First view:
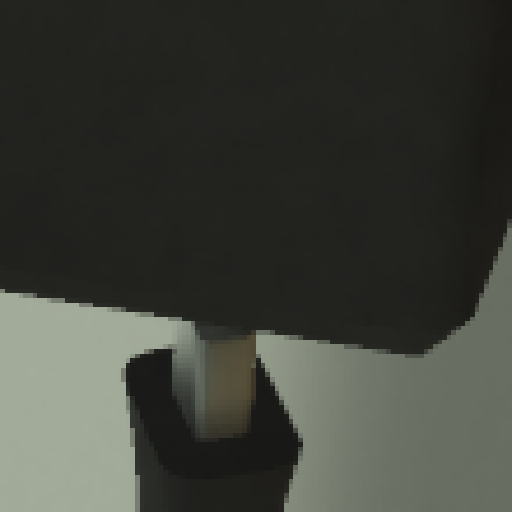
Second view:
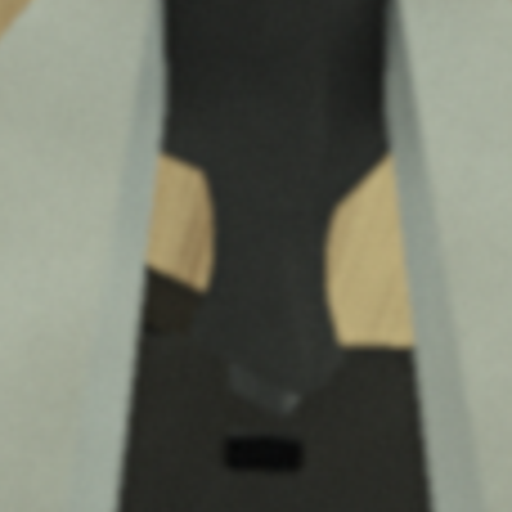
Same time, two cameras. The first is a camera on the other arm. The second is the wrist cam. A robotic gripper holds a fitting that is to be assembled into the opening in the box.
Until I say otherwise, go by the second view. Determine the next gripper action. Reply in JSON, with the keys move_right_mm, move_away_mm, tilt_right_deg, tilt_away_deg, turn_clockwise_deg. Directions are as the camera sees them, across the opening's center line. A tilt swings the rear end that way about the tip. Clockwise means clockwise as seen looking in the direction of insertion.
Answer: {"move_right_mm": -0.1, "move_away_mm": 0.2, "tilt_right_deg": -2, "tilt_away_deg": 0, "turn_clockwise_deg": -32}
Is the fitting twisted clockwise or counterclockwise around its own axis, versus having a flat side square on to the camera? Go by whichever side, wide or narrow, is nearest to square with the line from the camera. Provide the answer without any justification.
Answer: Clockwise
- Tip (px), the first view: (216, 311)
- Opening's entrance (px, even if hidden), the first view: (227, 192)
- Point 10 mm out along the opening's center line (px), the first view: (215, 387)
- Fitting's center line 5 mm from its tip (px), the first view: (210, 407)
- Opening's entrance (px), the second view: (263, 451)
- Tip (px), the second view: (264, 392)
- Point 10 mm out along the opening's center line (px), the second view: (262, 351)
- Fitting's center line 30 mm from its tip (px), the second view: (276, 68)
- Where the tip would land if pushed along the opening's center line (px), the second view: (264, 453)
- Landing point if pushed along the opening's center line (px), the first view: (224, 191)
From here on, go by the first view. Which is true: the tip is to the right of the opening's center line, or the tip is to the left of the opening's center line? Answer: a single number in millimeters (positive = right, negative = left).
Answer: -0.2
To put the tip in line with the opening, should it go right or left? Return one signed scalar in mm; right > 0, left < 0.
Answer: 0.2
